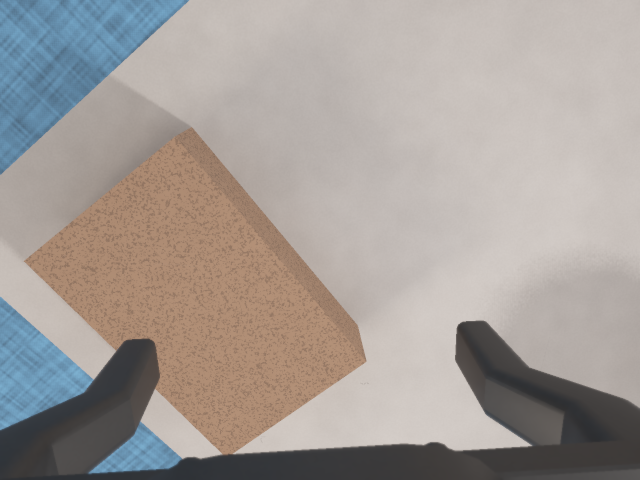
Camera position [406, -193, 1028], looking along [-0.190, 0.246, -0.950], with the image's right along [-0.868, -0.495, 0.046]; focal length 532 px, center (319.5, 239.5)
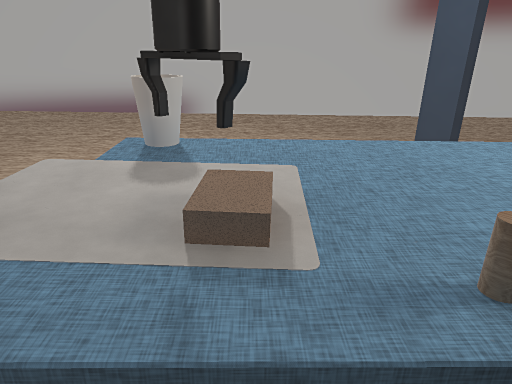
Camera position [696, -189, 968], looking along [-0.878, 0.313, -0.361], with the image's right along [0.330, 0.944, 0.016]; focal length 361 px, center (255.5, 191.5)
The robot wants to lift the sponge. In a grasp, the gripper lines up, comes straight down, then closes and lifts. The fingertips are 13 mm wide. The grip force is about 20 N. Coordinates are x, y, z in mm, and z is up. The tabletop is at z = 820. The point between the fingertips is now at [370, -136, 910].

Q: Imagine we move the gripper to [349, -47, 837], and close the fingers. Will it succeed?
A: No

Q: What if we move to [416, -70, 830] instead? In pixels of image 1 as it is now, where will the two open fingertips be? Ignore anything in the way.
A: [32, 335] and [217, 326]

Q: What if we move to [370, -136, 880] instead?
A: [182, 308] and [427, 295]

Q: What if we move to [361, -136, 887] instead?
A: [206, 333] and [459, 320]

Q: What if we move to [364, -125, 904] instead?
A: [165, 389] and [445, 373]

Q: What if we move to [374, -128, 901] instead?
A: [139, 358] and [418, 343]

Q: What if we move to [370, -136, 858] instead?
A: [194, 281] and [412, 270]
